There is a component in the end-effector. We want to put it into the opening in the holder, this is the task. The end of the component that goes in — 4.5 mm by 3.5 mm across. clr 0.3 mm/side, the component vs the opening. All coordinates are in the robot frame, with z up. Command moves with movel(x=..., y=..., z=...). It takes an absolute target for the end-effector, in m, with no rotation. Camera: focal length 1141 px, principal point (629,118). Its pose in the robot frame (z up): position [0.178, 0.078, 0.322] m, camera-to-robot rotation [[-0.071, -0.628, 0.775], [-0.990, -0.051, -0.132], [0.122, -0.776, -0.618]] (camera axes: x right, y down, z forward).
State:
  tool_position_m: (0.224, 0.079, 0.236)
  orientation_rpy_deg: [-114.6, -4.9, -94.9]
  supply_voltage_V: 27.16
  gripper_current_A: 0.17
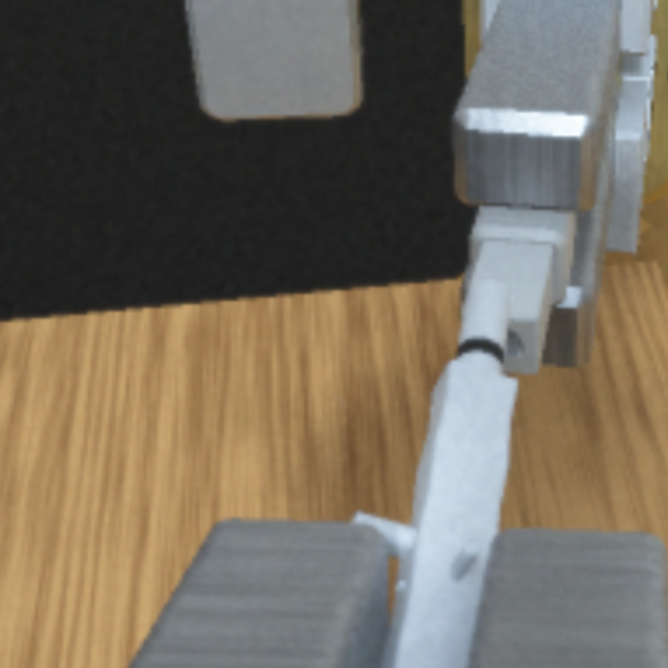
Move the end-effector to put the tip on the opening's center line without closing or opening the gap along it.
movel(x=0.222, y=0.078, z=0.225)

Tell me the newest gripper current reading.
0.17 A
